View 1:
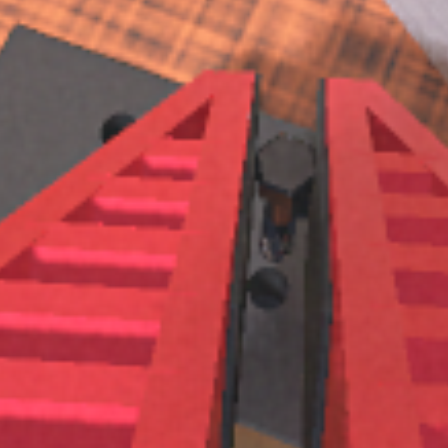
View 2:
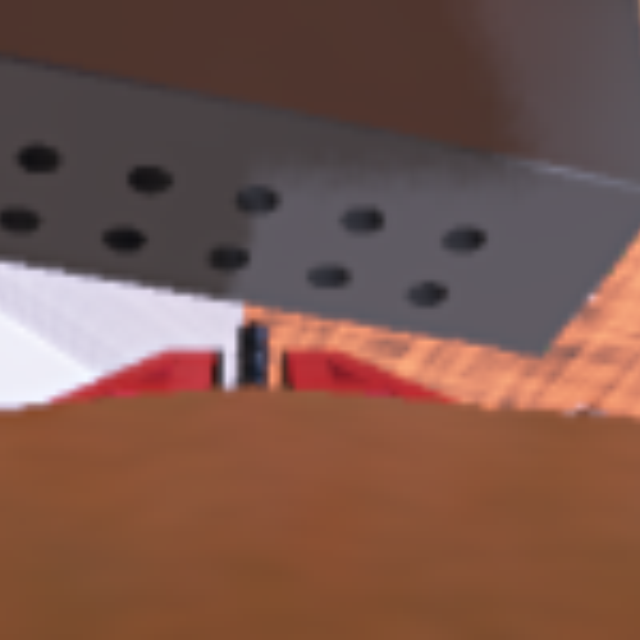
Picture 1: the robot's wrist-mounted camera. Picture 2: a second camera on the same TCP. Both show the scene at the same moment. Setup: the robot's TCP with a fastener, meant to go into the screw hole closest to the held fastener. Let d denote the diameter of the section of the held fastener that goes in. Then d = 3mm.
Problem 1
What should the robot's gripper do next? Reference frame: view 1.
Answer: Swing the fastener's rear end 4° toward the bottom of the picture, pivoting on its tip. Then guide it straight in.

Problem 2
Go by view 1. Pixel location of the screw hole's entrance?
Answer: (268, 288)

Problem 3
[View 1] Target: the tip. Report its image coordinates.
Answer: (276, 246)

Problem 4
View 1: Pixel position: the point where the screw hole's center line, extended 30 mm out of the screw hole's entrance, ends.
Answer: (277, 186)

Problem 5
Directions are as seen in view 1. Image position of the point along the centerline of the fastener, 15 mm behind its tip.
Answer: (284, 179)

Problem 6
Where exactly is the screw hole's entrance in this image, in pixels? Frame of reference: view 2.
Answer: (257, 200)

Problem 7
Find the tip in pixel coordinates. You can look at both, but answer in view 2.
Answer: (253, 329)

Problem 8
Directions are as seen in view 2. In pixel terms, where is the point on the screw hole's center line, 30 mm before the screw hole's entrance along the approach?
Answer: (257, 497)

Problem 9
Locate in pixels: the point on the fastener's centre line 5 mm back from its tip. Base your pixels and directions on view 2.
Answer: (252, 381)

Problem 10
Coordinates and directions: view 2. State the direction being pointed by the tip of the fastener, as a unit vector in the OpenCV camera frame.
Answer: [0.01, -0.87, 0.50]

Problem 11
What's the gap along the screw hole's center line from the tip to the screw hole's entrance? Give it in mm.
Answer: 13.8 mm

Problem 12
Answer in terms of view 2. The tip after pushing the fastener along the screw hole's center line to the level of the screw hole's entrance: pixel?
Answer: (253, 200)

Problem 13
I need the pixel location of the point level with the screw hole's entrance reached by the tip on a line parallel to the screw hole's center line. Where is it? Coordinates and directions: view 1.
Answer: (271, 288)
